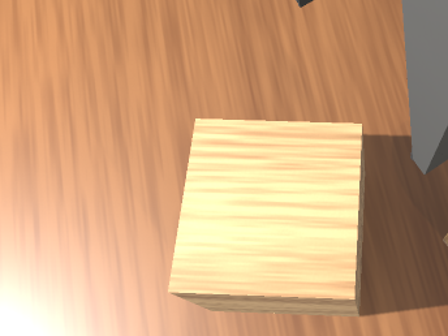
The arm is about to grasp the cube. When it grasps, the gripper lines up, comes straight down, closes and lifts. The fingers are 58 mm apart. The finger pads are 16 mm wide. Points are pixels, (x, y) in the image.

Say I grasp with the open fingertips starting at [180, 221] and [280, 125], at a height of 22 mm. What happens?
It slips out as the fingers close.
